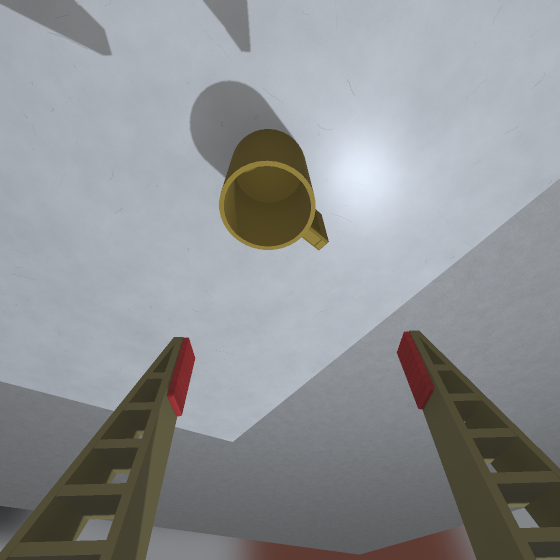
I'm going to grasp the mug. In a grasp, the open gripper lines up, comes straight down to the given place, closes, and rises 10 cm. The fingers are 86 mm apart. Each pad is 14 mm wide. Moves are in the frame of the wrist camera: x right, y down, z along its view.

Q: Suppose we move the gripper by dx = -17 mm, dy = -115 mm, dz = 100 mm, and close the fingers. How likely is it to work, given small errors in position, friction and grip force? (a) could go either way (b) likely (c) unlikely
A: a

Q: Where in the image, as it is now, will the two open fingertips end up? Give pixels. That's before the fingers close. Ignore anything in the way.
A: (207, 161) and (324, 158)

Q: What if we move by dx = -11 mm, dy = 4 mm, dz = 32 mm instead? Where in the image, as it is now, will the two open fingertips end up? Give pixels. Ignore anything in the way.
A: (188, 342) and (353, 337)

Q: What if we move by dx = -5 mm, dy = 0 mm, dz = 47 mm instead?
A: (206, 329) and (358, 325)

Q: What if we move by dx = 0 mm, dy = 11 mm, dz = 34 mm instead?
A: (210, 355) and (374, 350)

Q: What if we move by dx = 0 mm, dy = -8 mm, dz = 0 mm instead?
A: (192, 327) and (399, 321)

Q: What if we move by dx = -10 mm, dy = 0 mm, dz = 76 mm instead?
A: (209, 322) and (339, 318)

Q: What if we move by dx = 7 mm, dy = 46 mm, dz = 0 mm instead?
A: (210, 459) and (417, 453)

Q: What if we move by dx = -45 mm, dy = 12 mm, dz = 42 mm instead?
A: (132, 352) and (288, 348)

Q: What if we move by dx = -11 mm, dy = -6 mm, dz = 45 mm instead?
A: (195, 319) and (349, 315)
